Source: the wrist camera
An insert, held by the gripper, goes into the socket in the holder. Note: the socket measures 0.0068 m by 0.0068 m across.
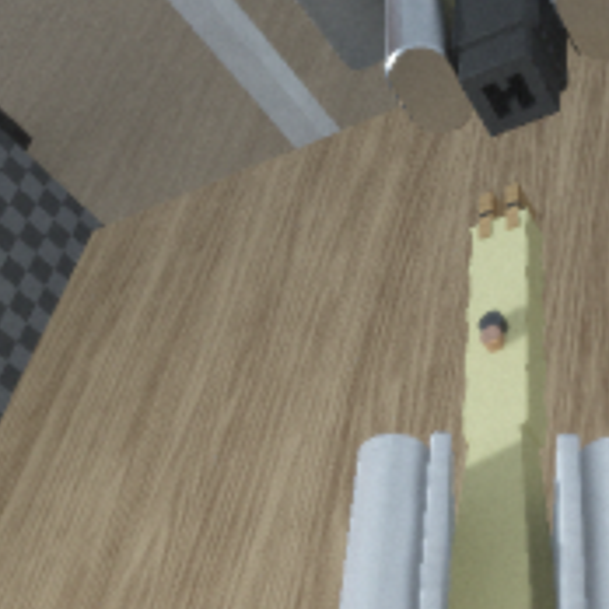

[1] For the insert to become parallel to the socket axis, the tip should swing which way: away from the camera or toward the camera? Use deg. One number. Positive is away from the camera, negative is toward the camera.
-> 0

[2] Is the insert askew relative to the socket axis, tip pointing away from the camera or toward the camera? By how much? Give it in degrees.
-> 0°

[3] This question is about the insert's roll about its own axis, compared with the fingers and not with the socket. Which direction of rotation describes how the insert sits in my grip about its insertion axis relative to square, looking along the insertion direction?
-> Counterclockwise

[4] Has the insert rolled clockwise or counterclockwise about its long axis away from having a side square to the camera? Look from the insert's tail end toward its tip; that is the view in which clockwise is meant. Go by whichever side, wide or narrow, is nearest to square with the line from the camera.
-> Counterclockwise

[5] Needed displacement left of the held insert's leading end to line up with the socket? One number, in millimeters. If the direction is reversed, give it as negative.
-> 0.0
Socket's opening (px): (509, 96)
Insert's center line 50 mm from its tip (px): (504, 492)
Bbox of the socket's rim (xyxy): [482, 73, 536, 118]
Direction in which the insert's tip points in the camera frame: [0.01, -0.72, 0.69]
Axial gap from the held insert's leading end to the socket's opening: 25.8 mm
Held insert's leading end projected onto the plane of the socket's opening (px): (509, 96)
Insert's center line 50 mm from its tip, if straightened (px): (504, 492)
